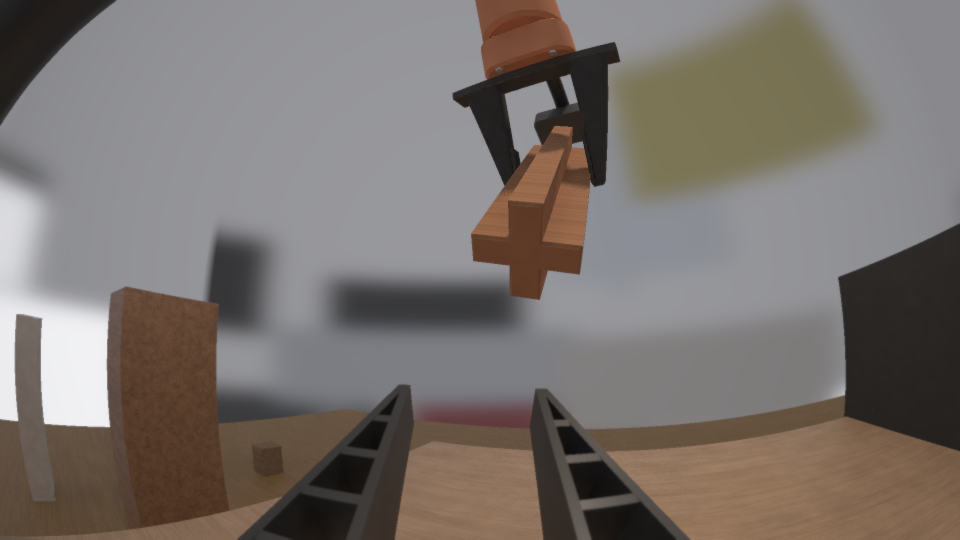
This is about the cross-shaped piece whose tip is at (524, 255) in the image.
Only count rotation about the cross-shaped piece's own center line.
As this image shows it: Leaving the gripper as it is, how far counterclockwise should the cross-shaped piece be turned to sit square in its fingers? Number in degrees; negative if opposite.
18.2

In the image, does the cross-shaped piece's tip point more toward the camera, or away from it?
toward

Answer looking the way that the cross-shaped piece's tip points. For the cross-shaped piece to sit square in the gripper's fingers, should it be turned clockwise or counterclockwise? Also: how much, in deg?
18.2° clockwise
